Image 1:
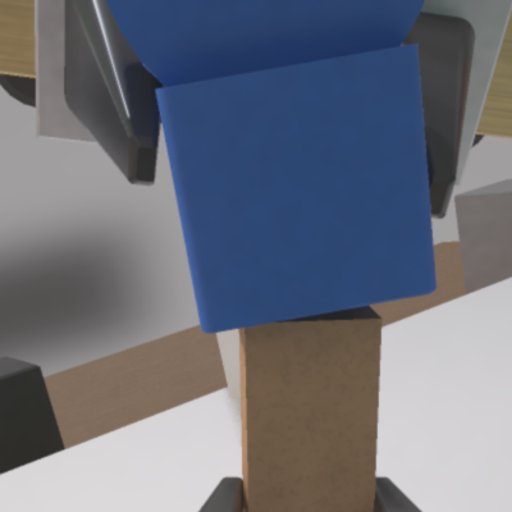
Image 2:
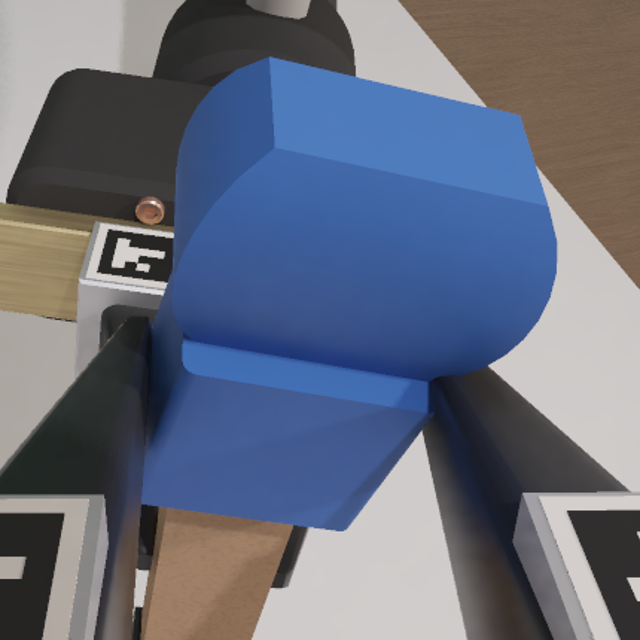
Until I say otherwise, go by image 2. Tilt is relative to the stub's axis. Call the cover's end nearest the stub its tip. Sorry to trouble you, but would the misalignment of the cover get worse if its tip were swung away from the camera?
No

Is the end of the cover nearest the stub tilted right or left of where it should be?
left
